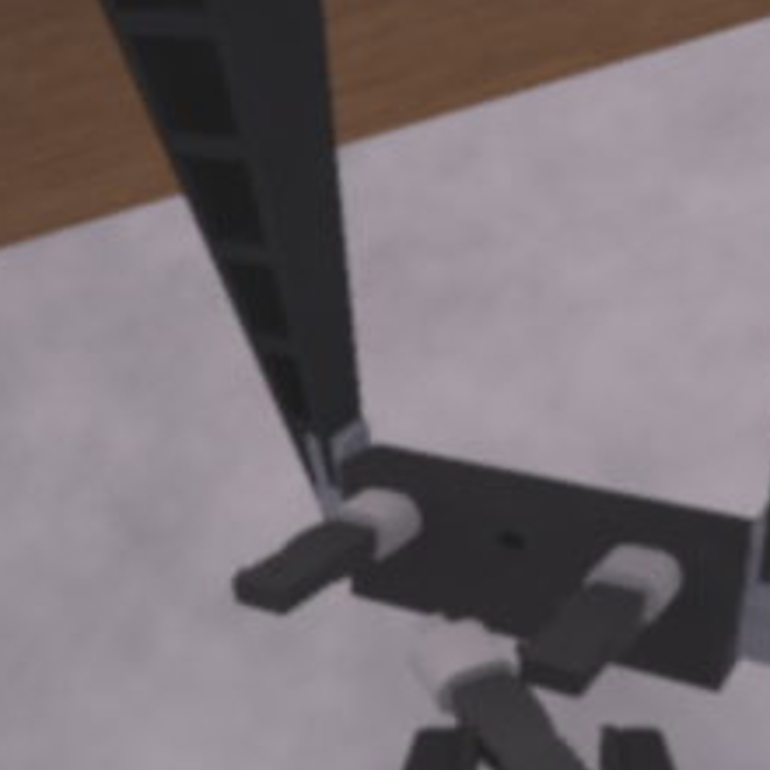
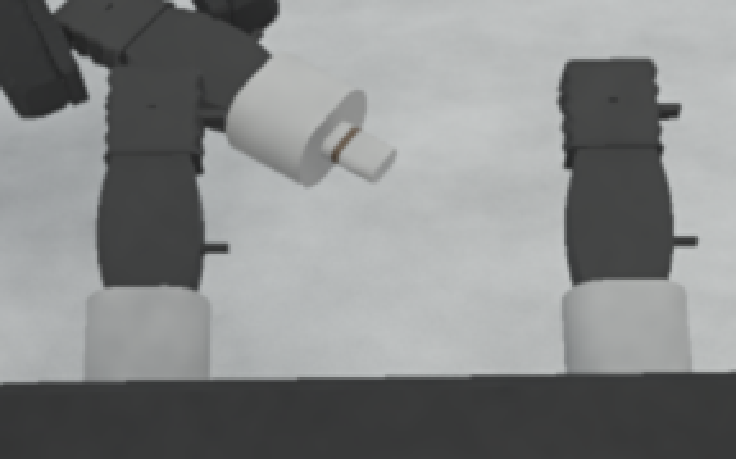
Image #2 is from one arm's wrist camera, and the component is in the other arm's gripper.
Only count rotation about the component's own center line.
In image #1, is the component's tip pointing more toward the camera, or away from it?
away
